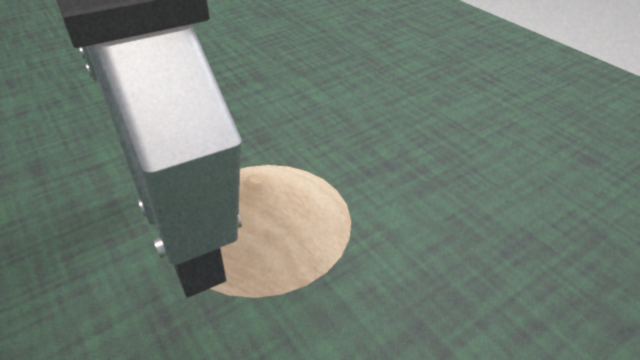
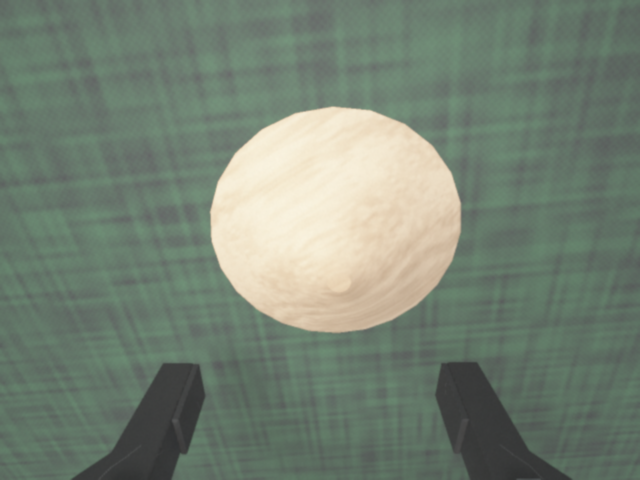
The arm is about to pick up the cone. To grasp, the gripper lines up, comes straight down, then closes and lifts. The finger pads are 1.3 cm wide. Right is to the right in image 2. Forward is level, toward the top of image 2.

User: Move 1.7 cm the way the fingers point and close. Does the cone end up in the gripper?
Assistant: No.
